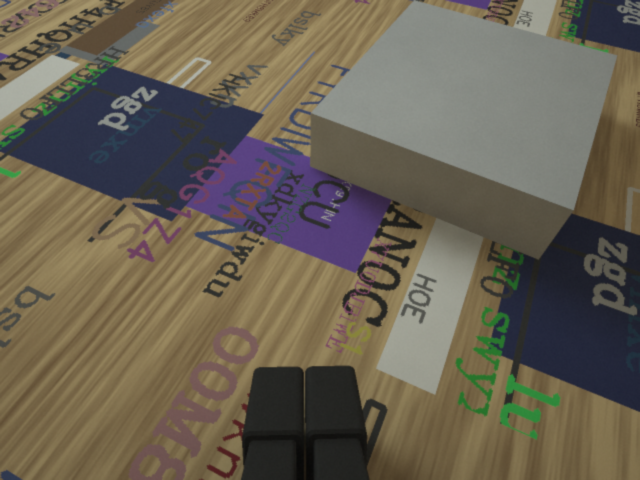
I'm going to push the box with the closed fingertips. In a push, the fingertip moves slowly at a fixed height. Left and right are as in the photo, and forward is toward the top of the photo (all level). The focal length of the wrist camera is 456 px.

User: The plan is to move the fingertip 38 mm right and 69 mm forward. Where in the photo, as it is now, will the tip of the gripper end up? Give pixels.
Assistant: (435, 166)

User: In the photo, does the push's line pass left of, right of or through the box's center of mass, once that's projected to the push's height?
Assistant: Through it

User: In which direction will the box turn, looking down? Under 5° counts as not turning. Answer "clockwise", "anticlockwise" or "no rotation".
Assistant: no rotation

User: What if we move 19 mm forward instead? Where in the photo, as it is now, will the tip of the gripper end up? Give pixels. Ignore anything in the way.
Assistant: (306, 312)

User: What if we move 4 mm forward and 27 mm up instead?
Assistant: (304, 316)

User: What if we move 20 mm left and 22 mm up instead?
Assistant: (186, 350)
